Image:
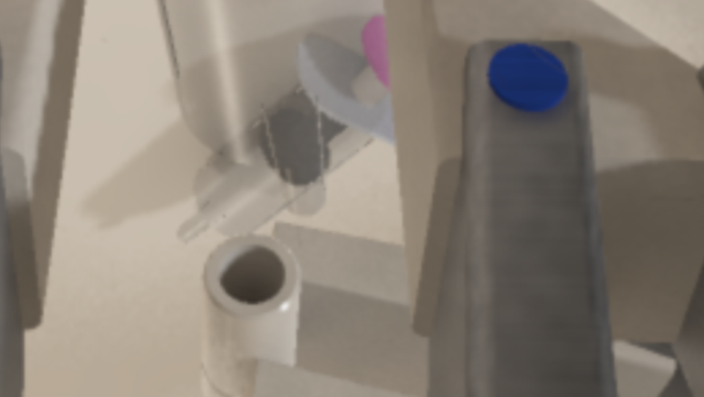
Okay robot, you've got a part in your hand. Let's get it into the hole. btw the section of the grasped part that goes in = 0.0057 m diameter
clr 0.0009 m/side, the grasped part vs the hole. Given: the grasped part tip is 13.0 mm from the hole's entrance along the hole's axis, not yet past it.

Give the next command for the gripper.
Swing the part's tail end 8 degrees to the right and 2 degrees toward the viewer, pivoting on its tip. Move the part 0.53 cm to the left and 0.08 cm toward the viewer. Then guide it straight in.
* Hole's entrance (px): (251, 273)
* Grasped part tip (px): (305, 198)
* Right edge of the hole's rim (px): (285, 275)
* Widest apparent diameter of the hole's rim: 67 px
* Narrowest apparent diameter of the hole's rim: 59 px
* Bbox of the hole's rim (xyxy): [218, 244, 285, 304]
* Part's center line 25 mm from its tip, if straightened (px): (316, 38)
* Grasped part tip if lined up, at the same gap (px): (254, 202)
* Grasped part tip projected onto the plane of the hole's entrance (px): (299, 270)
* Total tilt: 9 degrees
